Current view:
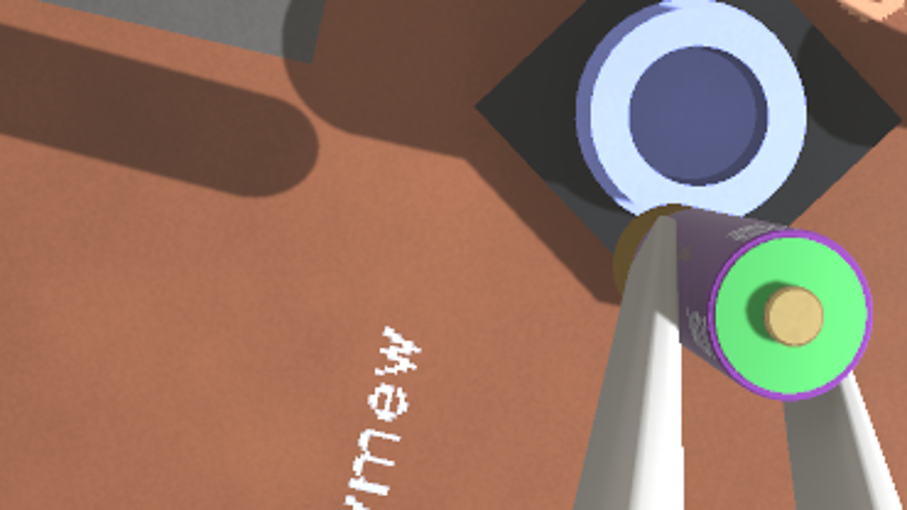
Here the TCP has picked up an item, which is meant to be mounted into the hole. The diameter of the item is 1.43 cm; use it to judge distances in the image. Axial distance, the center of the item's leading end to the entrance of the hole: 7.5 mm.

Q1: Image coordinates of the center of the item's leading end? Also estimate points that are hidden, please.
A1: (672, 264)

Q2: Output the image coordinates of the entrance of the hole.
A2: (698, 116)

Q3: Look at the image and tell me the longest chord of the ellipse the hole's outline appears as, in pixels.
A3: 140 px

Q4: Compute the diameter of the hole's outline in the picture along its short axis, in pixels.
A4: 139 px

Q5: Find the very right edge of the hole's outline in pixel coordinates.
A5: (768, 116)

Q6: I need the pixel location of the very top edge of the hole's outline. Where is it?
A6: (698, 45)

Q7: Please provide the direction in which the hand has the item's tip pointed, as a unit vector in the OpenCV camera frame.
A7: [-0.14, 0.02, 0.99]

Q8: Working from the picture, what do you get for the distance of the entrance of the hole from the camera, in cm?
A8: 17.7 cm

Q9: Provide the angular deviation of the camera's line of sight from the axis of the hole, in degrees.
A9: 4 deg

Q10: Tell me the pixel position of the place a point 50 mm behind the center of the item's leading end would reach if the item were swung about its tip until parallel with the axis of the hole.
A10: (706, 338)

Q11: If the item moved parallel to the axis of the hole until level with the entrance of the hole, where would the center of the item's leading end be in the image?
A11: (669, 257)

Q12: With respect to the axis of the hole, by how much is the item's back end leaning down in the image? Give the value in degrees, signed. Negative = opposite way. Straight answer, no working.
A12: -2

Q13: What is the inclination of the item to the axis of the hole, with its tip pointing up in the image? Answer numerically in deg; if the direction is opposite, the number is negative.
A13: -2

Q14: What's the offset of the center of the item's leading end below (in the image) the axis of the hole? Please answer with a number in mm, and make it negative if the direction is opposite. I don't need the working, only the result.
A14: +17.2

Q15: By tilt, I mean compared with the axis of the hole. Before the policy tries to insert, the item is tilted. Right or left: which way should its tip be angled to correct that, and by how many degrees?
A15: Right, 8 degrees

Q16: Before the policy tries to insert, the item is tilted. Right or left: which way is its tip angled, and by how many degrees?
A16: Left, 8 degrees

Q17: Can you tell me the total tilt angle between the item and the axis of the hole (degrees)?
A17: 8 deg

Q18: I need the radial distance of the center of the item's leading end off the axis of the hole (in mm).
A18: 17.6 mm
